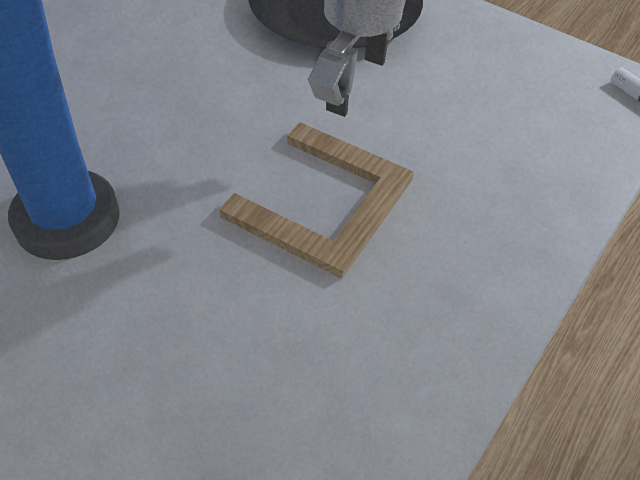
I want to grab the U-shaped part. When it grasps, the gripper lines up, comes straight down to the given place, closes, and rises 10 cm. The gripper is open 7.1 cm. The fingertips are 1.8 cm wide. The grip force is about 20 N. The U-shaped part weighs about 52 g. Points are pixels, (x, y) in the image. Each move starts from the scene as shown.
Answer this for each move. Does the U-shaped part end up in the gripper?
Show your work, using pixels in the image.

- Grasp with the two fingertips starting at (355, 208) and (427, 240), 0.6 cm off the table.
Way in: clear.
The fingers overlap it by 0.5 cm from their tips.
Width at the pads: 2.2 cm
Once gripped, the pads press on it head-on.
Weight: about 52 g
Center of mass: (331, 199), 3.9 cm horizontally from the middle of where it's gripped
The pads can hold that.
Answer: Yes

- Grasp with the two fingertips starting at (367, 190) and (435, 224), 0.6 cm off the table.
Way in: clear.
The fingers overlap it by 0.5 cm from their tips.
Width at the pads: 2.3 cm
Once gripped, the pads press on it head-on.
Weight: about 52 g
Center of mass: (331, 199), 4.5 cm horizontally from the middle of where it's gripped
The pads can hold that.
Answer: Yes

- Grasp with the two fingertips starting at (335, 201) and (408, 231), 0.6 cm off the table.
Way in: clear.
The fingers overlap it by 0.5 cm from their tips.
Width at the pads: 2.3 cm
Once gripped, the pads press on it head-on.
Weight: about 52 g
Center of mass: (331, 199), 3.8 cm horizontally from the middle of where it's gripped
The pads can hold that.
Answer: Yes

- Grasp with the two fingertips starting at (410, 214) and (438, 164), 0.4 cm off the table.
Way in: clear.
Between the pads: nothing. They close 0.7 cm to the side of it.
Answer: No

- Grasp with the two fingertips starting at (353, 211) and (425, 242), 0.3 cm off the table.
Way in: clear.
The fingers overlap it by 0.9 cm from their tips.
Width at the pads: 2.2 cm
Once gripped, the pads press on it head-on.
Weight: about 52 g
Center of mass: (331, 199), 3.9 cm horizontally from the middle of where it's gripped
The pads can hold that.
Answer: Yes

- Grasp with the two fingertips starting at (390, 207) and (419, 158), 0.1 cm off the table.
Way in: a finger hits the U-shaped part at (382, 196).
Answer: No
